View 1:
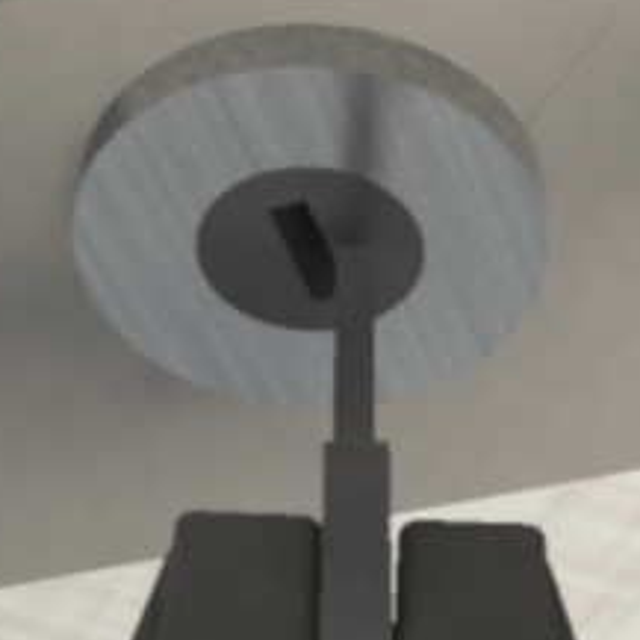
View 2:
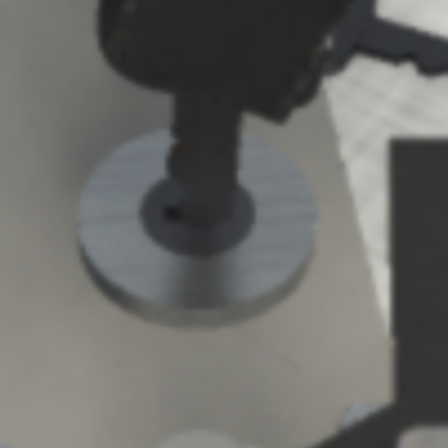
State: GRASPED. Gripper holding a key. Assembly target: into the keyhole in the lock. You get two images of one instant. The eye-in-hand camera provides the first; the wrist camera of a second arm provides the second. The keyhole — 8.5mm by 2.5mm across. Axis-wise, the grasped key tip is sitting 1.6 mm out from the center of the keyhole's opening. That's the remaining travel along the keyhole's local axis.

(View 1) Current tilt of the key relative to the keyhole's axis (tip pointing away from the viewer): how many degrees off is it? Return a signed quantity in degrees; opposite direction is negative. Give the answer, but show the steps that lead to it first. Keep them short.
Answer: If it were straight, the key would be seen about 45° from end-on
It's seen about 43° from end-on
Its tail end leans 45 - 43 = 2° toward the viewer, so its tip points away from the viewer
=> 2
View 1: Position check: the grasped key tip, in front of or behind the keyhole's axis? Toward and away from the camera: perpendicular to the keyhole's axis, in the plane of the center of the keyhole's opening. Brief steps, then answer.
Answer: View 1: tip at [354, 265], keyhole at [310, 252]
View 2: tip at [197, 221], keyhole at [197, 212]
Let g be the gap along the axis, d the offset away from view 1's camera, and s the offset to the right in view 1
s ≈ 2.7 mm
In view 1 it looks 0.6 mm out along the axis: 0.7 g + 0.71 d - 0.01 s = 0.6
In view 2 it looks 0.0 mm across the axis (right is positive): -0.97 d - 0.24 s = 0.0
Solving: g = 1.6 mm, d = -0.7 mm
=> in front
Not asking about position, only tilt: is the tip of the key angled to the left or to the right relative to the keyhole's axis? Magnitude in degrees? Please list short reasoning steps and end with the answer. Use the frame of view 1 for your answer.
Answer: Tip at [354, 265]
20 mm back along its center line: [352, 511]
If it were straight, that would be at [342, 522]
The difference has a component of 8.9 px to the right
At about 18.12 px/mm, that's 8.9 / 18.12 = 0.5 mm
Its tail end leans asin(0.5 / 20) = 1° that way, so its tip points to the left
=> 1 degree left
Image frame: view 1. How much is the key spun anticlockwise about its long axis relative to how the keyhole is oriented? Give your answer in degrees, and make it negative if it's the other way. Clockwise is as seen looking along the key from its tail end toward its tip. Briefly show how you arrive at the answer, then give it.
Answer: Across its tip, its midline runs from [335, 264] to [372, 265]
Matched to the keyhole, that would run from [336, 269] to [371, 260]
So it's rolled about 20° clockwise
=> -20
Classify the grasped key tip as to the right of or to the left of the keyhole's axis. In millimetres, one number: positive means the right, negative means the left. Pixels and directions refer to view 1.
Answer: 2.7
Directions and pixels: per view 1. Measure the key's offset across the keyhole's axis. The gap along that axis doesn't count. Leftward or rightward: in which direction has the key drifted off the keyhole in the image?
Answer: Rightward
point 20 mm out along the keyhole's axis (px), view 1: [294, 504]
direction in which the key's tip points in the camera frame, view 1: [0.01, -0.74, 0.67]
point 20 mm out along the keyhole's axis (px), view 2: [201, 94]
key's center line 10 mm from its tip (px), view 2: [202, 165]
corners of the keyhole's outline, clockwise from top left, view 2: [162, 207], [231, 201], [233, 217], [164, 223]
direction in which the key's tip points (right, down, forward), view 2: [-0.09, 0.77, 0.64]
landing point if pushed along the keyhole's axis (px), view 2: [197, 229]
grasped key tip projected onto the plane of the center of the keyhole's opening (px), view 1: [354, 247]
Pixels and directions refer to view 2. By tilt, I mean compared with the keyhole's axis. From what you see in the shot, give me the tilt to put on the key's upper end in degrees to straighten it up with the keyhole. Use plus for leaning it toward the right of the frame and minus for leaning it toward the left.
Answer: -2°
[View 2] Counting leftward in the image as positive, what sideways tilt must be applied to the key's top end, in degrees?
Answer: 2°
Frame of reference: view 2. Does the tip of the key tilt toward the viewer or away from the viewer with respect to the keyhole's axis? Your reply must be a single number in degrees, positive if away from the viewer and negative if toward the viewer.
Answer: 2
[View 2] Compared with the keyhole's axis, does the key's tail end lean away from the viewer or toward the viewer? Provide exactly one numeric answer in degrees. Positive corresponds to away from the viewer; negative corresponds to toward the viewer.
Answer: -2
